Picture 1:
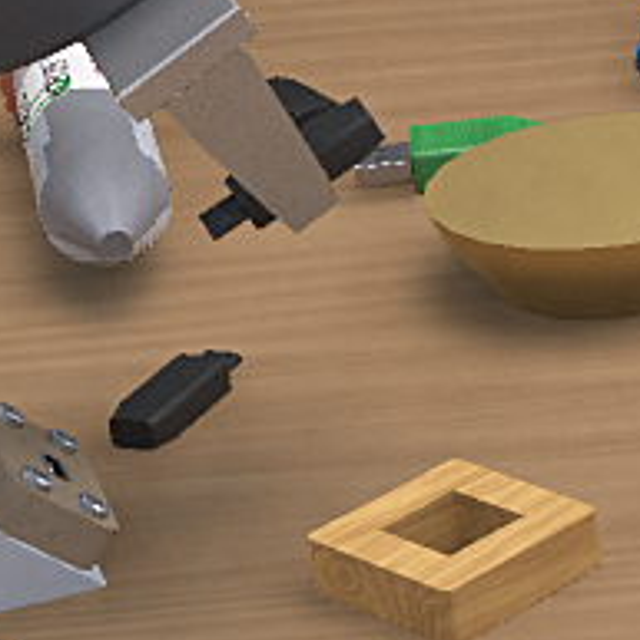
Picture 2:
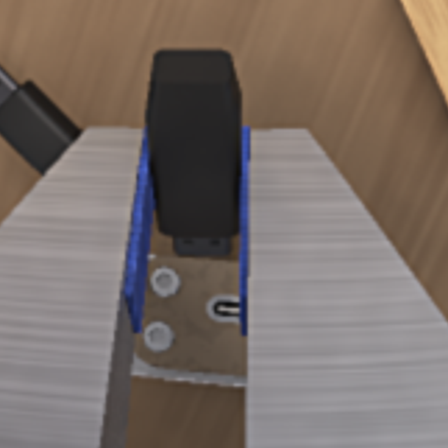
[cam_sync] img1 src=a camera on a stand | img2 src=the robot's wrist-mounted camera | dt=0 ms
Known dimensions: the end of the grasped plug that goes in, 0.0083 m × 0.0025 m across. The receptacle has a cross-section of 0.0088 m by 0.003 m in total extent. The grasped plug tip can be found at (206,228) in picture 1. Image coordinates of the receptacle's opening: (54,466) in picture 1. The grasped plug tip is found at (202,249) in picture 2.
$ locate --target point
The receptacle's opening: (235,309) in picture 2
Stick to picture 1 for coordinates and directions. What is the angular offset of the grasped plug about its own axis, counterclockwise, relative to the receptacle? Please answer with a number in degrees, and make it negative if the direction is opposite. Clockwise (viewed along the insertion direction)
5
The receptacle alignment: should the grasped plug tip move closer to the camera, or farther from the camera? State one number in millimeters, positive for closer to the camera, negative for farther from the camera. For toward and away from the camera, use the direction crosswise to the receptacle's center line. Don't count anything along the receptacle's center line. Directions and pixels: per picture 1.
1.3
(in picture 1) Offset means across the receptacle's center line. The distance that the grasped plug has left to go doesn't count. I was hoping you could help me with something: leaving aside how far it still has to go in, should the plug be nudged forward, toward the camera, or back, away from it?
forward
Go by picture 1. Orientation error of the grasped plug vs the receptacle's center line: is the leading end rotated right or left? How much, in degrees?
left, 24 degrees
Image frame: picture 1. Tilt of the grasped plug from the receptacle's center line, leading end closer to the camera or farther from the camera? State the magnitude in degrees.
closer, 9 degrees
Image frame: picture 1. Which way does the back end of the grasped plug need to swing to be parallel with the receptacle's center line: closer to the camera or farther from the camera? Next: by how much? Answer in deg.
closer, 9 degrees
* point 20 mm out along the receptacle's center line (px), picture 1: (116,370)
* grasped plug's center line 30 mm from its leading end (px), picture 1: (352,130)
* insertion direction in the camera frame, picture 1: [-0.54, 0.84, 0.10]
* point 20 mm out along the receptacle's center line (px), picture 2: (227,290)
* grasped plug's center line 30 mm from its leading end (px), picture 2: (192,91)
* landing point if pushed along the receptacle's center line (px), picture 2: (229,306)
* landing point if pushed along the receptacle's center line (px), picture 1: (55,465)
